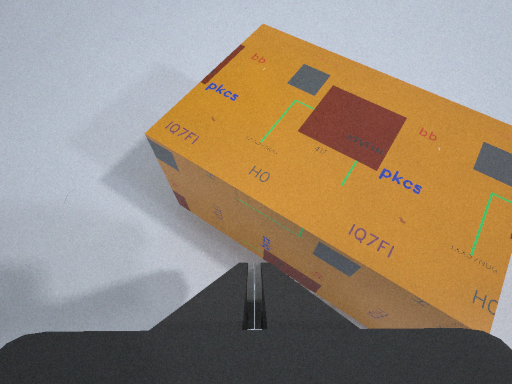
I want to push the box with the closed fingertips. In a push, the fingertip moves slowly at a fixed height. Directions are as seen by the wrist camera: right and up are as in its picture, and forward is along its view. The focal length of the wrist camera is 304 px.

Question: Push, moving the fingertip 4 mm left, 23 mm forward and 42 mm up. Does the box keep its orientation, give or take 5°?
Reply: No

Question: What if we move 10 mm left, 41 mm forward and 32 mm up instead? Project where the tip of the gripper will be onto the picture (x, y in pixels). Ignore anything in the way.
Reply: [235, 188]

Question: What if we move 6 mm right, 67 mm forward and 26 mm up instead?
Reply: [264, 200]

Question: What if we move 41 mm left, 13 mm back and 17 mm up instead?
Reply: [129, 234]

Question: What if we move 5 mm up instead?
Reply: [254, 261]

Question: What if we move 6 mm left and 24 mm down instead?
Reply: [239, 339]

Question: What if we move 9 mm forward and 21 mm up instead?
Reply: [254, 215]

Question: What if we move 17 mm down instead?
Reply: [254, 320]
